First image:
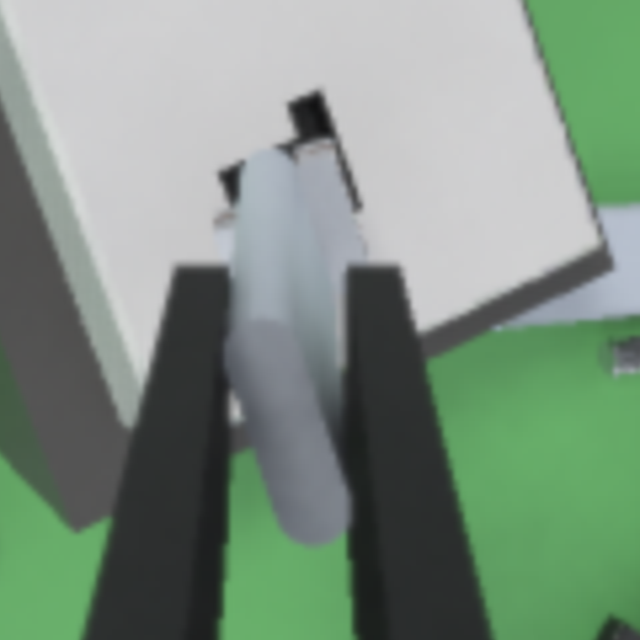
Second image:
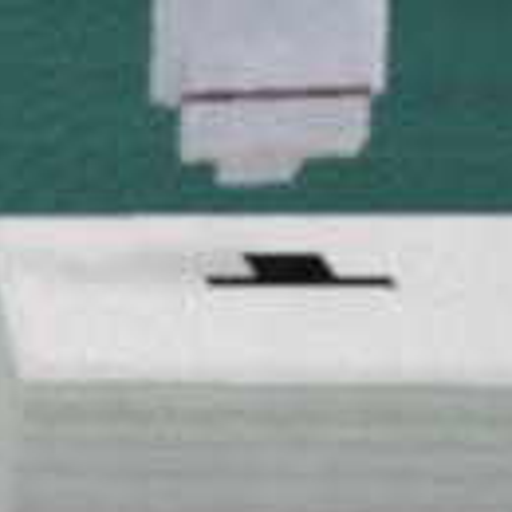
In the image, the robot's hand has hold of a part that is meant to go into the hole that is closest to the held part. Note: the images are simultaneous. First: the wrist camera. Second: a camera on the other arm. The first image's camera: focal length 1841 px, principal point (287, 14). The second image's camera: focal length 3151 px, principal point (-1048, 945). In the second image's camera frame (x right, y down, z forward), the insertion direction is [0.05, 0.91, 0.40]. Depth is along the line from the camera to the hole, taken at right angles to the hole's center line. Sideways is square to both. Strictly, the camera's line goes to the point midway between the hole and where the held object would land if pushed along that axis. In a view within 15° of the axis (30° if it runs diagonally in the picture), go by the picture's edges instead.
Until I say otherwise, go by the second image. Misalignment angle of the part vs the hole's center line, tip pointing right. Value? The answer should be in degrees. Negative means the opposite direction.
4
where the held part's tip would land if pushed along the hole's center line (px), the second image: (252, 259)
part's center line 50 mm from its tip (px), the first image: (287, 382)
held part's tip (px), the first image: (287, 216)

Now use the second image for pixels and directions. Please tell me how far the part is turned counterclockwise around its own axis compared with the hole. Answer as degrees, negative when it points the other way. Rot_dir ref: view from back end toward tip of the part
-2

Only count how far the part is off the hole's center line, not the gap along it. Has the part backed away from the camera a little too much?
Yes
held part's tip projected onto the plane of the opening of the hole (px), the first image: (261, 209)
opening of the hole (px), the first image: (285, 173)

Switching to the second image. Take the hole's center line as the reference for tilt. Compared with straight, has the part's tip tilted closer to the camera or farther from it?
Closer to the camera.

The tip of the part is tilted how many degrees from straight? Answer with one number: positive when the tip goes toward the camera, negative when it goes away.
+22°
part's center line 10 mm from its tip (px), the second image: (267, 47)

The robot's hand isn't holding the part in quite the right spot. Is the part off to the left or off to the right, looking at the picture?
It's off to the left.

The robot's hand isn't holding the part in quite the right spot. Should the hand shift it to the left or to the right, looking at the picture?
It should shift it to the right.
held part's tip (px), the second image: (263, 165)
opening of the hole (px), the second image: (291, 269)
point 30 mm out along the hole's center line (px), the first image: (397, 199)

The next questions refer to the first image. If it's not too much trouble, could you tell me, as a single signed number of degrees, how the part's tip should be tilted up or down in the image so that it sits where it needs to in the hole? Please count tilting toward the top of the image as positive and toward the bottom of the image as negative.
-14°

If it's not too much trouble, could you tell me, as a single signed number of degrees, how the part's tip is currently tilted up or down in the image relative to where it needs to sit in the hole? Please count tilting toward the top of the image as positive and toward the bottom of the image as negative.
+14°
